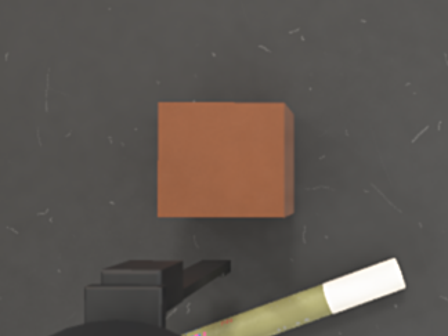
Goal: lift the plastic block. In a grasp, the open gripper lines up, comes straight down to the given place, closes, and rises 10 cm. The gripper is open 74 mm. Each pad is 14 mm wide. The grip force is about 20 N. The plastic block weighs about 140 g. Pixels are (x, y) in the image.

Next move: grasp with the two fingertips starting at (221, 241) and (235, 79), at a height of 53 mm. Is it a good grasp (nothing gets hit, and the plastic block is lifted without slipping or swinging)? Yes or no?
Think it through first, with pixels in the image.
Way in: clear.
Between the pads: nothing. They close 3 mm short of it.
Answer: No
